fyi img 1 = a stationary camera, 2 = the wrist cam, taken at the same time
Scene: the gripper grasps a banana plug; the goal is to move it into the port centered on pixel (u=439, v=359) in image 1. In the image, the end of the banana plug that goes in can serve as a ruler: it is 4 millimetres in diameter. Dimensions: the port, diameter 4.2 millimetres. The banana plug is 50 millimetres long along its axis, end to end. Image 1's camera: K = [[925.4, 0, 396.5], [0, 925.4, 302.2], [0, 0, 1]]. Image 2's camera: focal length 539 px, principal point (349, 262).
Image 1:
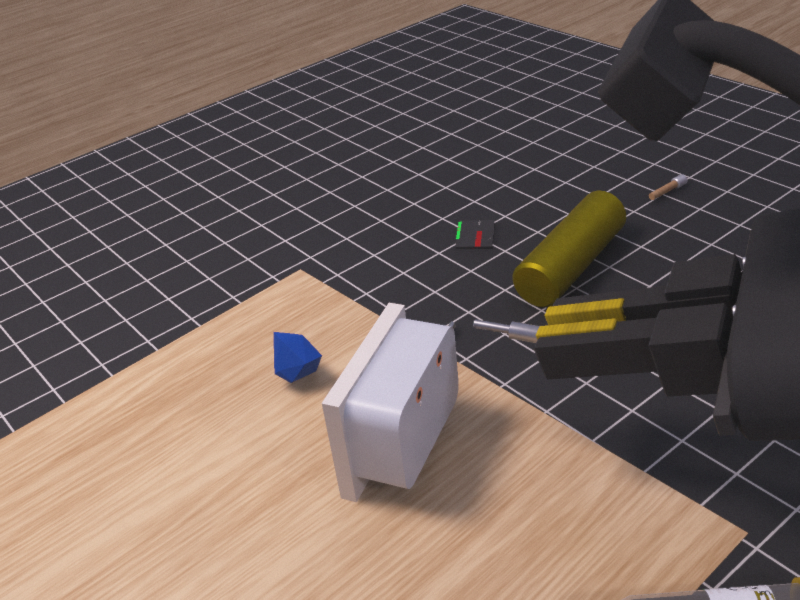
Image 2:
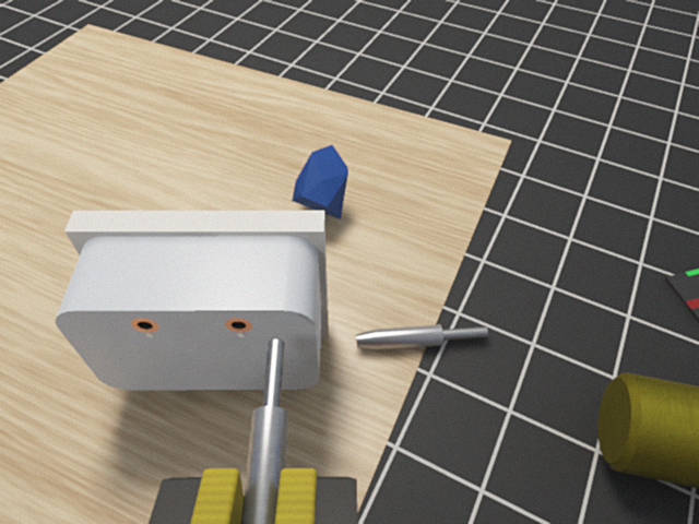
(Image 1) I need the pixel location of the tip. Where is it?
(473, 323)
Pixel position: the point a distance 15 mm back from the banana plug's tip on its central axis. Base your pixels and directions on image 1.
(504, 328)
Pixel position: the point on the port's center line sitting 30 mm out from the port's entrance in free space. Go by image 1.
(500, 370)
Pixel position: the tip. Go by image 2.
(276, 341)
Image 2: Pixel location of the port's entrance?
(238, 325)
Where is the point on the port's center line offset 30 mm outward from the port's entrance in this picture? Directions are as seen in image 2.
(223, 431)
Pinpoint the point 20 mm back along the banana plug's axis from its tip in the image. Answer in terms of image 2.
(269, 422)
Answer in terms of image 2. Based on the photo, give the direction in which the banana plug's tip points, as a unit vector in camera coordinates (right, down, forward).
[-0.01, -0.79, 0.61]
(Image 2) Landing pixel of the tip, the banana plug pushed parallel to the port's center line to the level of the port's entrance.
(280, 295)
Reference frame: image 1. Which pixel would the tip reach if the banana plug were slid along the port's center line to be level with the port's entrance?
(446, 318)
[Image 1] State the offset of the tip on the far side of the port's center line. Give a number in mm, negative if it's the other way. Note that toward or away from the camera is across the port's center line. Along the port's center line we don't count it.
0.4
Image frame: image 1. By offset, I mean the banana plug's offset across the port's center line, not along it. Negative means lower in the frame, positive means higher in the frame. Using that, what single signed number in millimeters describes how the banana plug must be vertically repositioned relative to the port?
-19.2 mm
